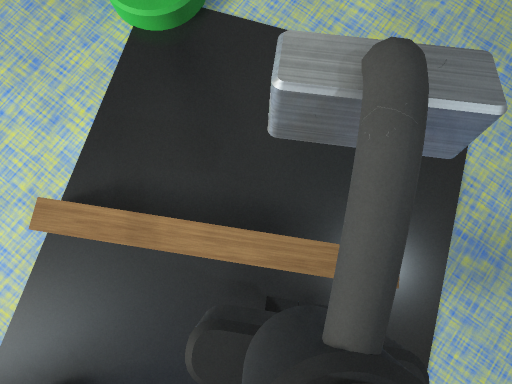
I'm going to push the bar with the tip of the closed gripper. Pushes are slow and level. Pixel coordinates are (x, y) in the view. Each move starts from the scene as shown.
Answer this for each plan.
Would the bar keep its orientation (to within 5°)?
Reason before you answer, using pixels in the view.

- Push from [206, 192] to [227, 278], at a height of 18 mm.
Center of mass: [216, 241]
Looking along the push, its line passes 2 mm left of the center of mass.
That leaves almost no lever to turn it.
Answer: Yes.

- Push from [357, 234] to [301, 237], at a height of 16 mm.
Center of mass: [216, 241]
Looking along the push, its line passes 1 mm left of the center of mass.
That leaves almost no lever to turn it.
Answer: Yes.
